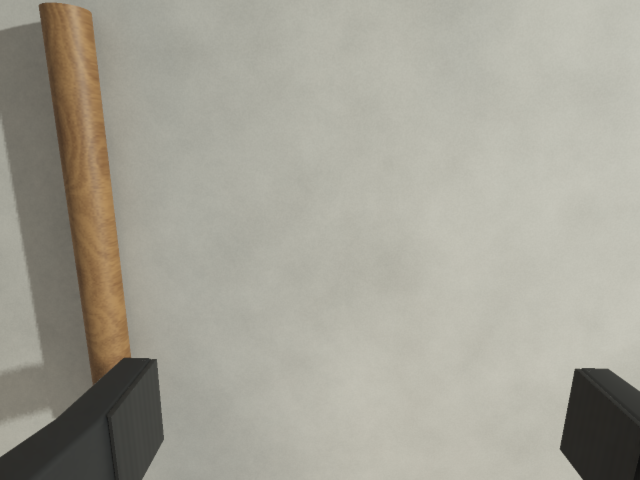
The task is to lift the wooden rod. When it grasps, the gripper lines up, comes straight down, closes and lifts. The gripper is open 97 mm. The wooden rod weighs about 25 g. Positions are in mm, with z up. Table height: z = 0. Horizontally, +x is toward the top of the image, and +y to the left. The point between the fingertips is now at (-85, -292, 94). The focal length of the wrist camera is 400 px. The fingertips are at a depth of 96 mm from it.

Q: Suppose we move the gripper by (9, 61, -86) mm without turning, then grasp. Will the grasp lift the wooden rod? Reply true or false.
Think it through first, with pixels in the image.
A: Open fingertips: (100, 260) and (317, 265)
Their height above the table: 8 mm
Way in: a finger hits the wooden rod at (90, 291).
Answer: false

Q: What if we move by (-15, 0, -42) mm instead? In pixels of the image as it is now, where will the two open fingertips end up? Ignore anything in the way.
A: (213, 360) and (489, 367)

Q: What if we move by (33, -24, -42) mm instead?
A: (276, 230) and (579, 236)

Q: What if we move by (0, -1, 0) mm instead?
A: (167, 399) and (572, 409)
